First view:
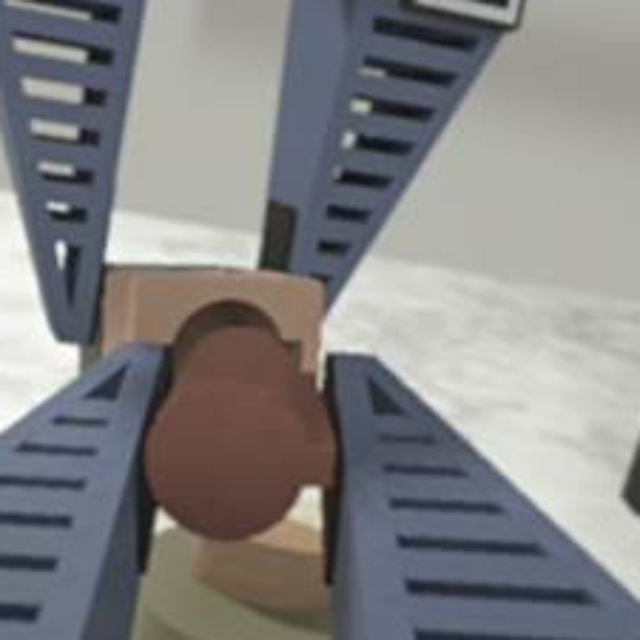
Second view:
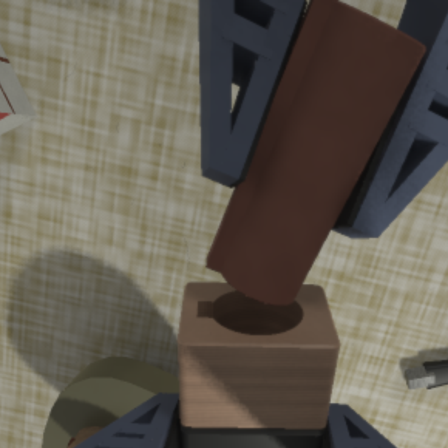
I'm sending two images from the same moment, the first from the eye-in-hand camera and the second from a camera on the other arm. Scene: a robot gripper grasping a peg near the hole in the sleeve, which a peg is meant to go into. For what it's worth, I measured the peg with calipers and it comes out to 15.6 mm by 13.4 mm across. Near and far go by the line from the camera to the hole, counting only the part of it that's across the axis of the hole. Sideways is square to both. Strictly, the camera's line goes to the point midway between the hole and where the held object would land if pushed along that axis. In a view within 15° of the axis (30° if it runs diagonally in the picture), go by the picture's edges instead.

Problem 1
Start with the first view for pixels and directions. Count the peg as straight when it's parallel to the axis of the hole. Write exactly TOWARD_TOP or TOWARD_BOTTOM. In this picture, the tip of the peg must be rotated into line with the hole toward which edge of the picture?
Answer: TOWARD_BOTTOM
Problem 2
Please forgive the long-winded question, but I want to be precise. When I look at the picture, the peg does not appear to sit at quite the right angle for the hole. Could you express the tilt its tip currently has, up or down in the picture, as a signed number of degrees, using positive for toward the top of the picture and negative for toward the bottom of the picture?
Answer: +9°
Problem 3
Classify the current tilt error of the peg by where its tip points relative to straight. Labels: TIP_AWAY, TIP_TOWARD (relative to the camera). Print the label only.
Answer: TIP_AWAY
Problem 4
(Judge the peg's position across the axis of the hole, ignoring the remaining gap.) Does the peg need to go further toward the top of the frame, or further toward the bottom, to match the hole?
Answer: Further toward the top
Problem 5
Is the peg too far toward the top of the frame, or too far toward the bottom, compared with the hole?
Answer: Too far toward the bottom
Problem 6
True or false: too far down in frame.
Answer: True
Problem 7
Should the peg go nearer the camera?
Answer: Yes
